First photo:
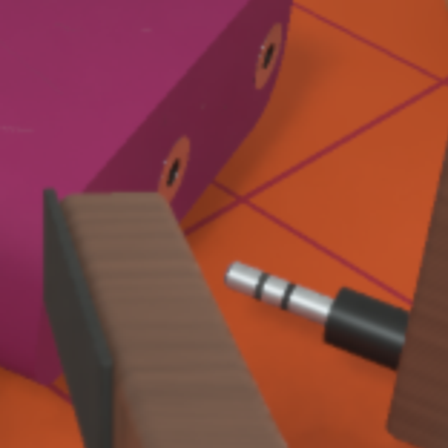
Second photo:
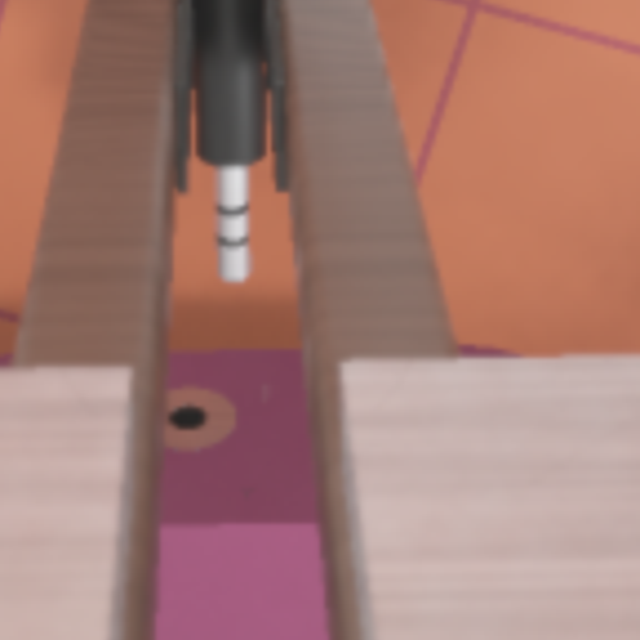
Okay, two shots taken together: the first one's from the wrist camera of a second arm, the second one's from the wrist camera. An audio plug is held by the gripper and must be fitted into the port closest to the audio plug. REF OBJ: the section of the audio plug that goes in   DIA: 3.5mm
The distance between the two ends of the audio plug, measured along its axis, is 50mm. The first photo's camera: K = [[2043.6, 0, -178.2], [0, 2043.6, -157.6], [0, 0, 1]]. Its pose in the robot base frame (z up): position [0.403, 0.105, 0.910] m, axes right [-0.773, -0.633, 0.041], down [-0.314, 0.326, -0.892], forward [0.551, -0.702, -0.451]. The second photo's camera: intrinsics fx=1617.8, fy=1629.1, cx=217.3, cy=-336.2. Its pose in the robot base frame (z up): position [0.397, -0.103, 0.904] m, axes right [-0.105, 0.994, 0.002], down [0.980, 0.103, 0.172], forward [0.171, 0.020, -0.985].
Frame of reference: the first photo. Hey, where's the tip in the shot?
[227, 273]
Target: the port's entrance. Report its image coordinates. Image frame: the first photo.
[173, 172]
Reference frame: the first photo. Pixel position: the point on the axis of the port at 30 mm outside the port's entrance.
[399, 256]
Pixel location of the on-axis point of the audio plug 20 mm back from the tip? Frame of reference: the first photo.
[381, 333]
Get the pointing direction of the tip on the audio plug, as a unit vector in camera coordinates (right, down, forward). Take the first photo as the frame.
[-0.85, -0.27, 0.46]
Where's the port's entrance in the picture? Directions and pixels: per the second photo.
[188, 418]
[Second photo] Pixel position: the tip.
[233, 276]
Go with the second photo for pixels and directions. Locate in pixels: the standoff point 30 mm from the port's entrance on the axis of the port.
[180, 140]
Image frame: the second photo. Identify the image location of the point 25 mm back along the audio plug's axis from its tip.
[228, 51]
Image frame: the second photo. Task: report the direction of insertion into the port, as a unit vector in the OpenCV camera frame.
[0.02, 0.98, 0.17]
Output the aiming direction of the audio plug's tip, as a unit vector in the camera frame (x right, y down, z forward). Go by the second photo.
[0.02, 0.98, 0.17]
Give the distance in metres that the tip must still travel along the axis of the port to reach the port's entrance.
0.0107 m
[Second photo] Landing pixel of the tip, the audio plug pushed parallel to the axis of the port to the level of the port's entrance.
[235, 368]
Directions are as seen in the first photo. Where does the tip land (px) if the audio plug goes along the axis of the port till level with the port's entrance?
[150, 242]
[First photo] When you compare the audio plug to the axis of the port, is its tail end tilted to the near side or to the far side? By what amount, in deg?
0°
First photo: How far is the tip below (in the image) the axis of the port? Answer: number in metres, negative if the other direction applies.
0.0095
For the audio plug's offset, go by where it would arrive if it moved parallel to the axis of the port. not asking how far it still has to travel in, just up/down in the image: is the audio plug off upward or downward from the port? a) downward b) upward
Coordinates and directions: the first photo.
a
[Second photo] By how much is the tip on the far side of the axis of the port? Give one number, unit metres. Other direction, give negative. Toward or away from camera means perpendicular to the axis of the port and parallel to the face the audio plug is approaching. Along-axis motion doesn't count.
0.0080
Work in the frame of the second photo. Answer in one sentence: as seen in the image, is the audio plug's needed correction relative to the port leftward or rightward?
Its needed correction is leftward.
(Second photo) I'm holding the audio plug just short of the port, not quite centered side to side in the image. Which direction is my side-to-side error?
Rightward.
